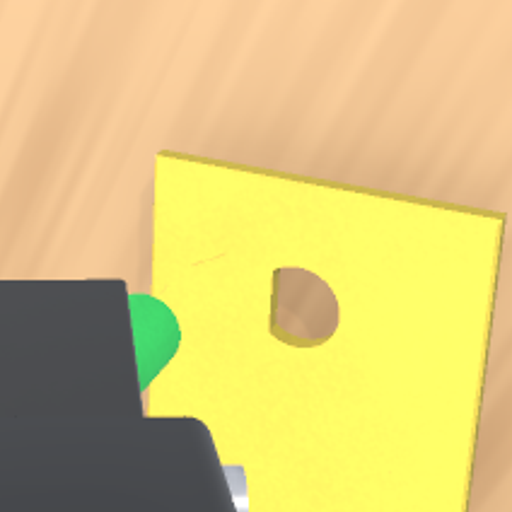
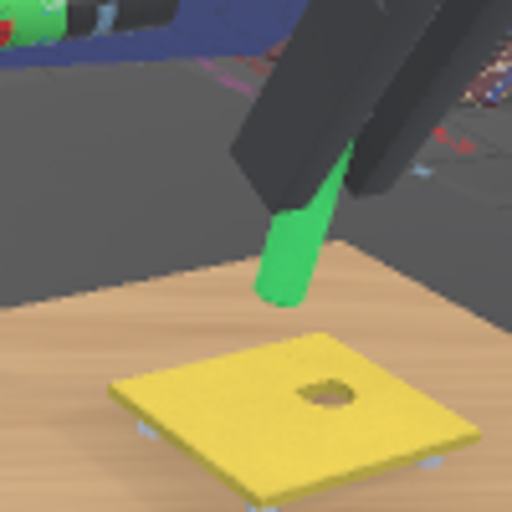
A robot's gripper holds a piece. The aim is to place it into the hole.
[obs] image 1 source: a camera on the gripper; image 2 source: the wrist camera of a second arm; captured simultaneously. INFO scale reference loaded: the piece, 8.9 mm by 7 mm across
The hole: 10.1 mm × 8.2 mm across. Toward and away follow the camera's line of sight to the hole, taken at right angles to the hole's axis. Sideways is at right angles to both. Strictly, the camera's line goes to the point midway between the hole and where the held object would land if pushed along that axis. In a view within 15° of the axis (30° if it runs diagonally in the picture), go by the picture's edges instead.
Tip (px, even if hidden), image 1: [144, 329]
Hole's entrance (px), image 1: [296, 307]
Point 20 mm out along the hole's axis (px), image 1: [231, 385]
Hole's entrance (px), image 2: [325, 392]
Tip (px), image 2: [277, 295]
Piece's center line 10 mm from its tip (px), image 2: [294, 242]
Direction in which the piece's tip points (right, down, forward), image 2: [-0.24, 0.86, 0.44]
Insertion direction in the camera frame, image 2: [-0.10, 0.89, 0.44]
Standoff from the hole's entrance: 11.7 mm
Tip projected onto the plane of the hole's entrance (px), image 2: [269, 358]
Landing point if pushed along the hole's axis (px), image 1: [186, 288]
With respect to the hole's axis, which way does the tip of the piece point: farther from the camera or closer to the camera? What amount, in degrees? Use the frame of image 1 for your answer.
Farther, 8 degrees
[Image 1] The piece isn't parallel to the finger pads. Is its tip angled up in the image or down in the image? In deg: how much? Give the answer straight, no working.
Down, 6 degrees
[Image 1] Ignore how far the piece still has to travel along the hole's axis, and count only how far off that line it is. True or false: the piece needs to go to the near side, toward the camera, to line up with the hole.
True
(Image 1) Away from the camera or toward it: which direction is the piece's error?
Away from the camera.
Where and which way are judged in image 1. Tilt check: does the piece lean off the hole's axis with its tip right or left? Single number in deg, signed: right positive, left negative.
-1
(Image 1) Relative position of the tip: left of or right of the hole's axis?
Left
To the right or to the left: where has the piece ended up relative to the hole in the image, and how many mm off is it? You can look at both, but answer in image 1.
To the left, 10.8 mm
